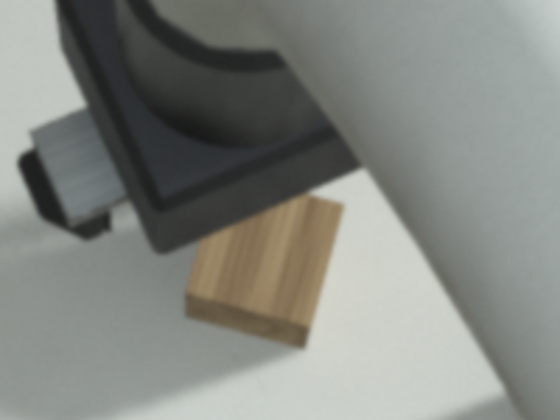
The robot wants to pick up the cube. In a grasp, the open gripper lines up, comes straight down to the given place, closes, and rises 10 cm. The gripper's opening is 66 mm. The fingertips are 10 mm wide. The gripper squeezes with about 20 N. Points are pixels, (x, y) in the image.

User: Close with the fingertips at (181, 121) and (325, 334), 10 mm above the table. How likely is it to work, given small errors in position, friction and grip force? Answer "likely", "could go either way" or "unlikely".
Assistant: could go either way
